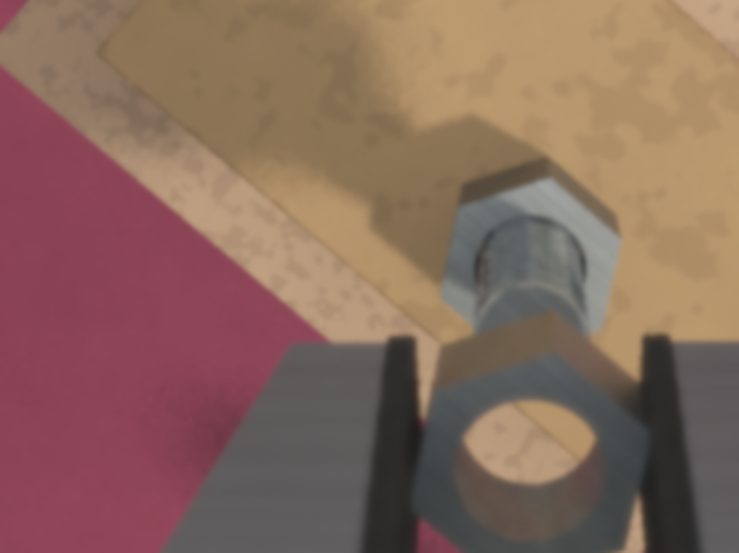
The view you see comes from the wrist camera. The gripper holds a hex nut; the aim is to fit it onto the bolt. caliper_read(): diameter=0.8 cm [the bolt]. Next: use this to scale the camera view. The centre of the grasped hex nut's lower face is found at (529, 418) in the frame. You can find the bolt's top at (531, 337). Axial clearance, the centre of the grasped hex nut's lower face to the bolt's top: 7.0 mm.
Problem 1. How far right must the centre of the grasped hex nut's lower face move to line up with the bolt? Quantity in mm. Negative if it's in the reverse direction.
0.2

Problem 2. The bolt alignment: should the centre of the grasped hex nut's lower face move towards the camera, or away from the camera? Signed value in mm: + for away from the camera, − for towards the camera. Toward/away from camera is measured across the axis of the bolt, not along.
-2.5

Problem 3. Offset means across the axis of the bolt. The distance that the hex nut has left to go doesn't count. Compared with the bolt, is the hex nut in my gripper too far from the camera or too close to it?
It's too far from the camera.

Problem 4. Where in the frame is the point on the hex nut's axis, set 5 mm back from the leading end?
(529, 456)

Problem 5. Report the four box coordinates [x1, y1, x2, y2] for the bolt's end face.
[474, 283, 587, 391]

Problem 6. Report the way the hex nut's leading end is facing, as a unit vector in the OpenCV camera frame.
[0.01, -0.14, 0.99]

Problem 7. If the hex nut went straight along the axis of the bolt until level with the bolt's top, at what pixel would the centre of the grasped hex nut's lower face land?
(529, 372)
